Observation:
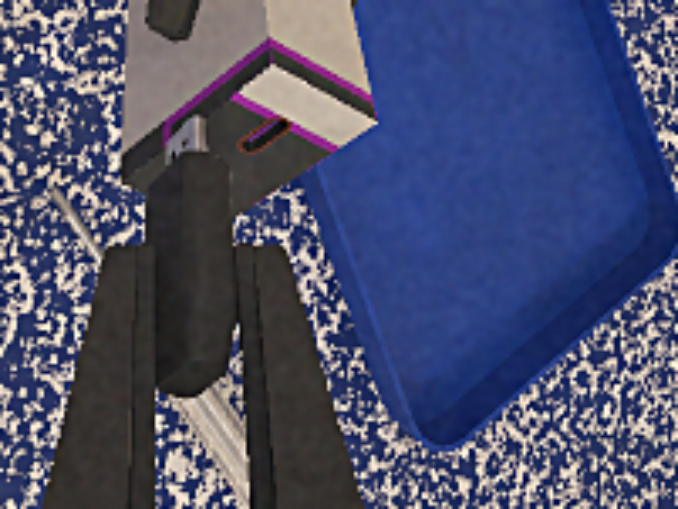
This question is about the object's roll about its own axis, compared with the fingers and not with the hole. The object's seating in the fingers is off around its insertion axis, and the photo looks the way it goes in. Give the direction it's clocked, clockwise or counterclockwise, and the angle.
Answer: clockwise, 31°
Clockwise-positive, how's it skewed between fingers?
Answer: +31°
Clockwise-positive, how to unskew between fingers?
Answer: -31°
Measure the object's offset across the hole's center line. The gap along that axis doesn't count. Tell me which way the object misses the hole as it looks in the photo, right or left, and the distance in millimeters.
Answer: Left, 11.1 millimeters
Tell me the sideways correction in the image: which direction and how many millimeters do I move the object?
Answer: Right, 11.1 mm
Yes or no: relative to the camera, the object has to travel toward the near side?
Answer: No
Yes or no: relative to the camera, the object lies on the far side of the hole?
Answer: No
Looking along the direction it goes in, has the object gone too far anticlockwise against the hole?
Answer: Yes
